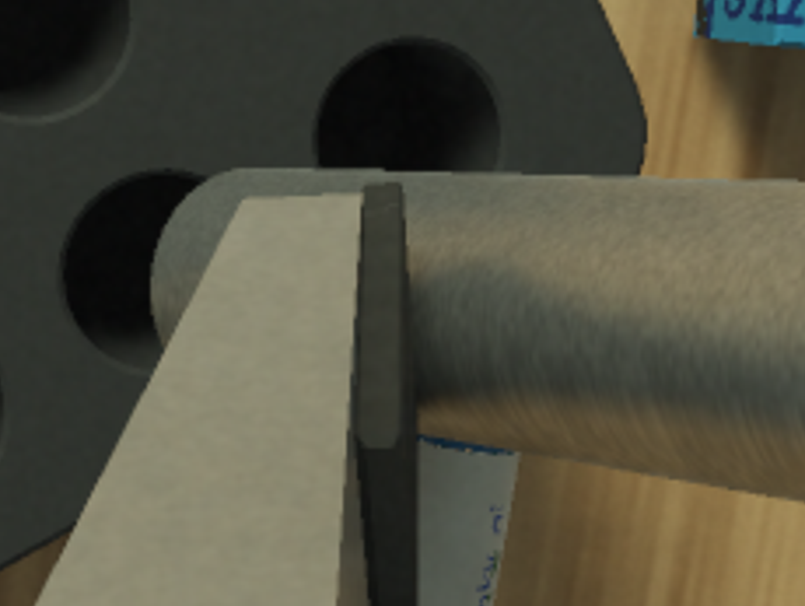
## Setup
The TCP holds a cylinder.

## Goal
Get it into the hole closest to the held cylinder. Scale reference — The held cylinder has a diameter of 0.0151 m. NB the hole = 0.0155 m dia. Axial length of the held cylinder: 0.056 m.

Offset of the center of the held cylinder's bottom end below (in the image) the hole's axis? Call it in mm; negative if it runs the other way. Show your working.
Tip at (250, 284), hole at (163, 274)
Gap along the axis ≈ 29.0 mm
Pushed straight in, it lands at (167, 225)
Its miss has a component of 49.0 px toward the top of the picture
Scale that way ≈ 12.73 px/mm
Offset = 49.0 / 12.73 = 3.8 mm
Final answer: -3.8

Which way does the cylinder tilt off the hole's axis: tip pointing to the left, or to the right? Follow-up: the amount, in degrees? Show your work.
Tip at (250, 284)
30 mm back along its center line: (563, 316)
If it were straight, that would be at (381, 376)
The difference has a component of 194.7 px to the right
At about 18.01 px/mm, that's 194.7 / 18.01 = 10.8 mm
Its back end leans asin(10.8 / 30) = 21° that way, so its tip points to the left
Final answer: 21 degrees left

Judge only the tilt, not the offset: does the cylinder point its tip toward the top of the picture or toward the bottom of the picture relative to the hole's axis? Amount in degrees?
4 degrees down
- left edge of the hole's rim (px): (64, 279)
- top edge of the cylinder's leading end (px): (244, 168)
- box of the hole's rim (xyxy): [64, 176, 260, 370]
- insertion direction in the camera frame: [-0.30, -0.13, 0.95]
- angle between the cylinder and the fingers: 48 degrees
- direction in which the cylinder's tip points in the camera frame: [-0.62, -0.03, 0.78]
